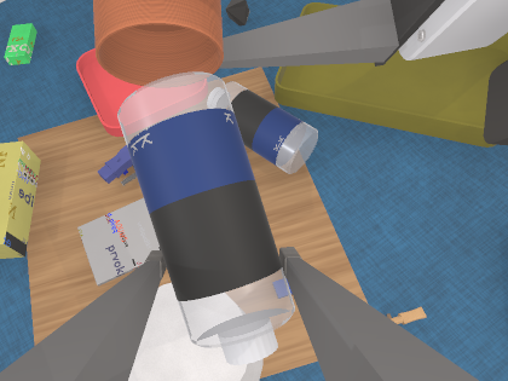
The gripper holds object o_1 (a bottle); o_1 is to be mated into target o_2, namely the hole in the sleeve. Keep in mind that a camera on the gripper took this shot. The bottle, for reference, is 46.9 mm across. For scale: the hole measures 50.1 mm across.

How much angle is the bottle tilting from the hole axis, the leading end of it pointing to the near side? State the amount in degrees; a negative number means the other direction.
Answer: 0.7

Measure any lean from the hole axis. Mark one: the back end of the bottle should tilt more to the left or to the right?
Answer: left

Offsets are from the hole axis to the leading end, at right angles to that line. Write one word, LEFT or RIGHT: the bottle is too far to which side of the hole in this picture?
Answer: RIGHT

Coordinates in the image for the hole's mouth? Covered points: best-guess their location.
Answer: [161, 60]

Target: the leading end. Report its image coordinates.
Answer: [170, 98]

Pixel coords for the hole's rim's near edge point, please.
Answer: [158, 24]

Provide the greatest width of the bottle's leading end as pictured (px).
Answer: 102 px

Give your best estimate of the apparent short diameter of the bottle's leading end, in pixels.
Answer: 39 px

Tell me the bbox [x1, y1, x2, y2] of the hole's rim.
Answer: [99, 24, 220, 86]

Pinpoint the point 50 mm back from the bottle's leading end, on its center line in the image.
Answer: [207, 212]

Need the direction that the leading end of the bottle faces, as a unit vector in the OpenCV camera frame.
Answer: [-0.31, -0.95, -0.04]

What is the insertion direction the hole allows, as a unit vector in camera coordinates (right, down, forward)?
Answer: [-0.05, -1.00, 0.00]

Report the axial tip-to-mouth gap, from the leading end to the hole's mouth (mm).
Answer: 15.9 mm

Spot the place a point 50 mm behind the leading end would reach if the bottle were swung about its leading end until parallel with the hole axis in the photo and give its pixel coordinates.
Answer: [176, 217]

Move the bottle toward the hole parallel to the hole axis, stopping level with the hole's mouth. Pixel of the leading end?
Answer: [168, 61]
